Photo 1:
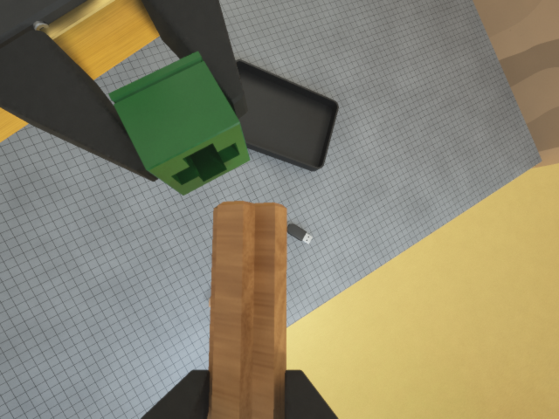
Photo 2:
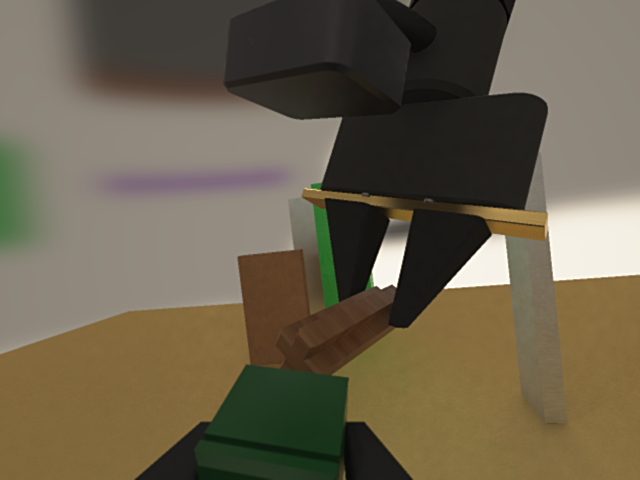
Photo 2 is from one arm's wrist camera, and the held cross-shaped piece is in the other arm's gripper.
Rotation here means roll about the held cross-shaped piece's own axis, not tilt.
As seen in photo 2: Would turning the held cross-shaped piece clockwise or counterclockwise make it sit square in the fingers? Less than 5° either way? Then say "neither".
counterclockwise

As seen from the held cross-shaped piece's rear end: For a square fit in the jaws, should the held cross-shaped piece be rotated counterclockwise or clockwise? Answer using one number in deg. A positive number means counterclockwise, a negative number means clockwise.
-25

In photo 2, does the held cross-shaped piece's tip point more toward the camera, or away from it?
toward

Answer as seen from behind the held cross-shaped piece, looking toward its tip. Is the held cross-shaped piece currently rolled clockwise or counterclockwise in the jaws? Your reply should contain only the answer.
counterclockwise
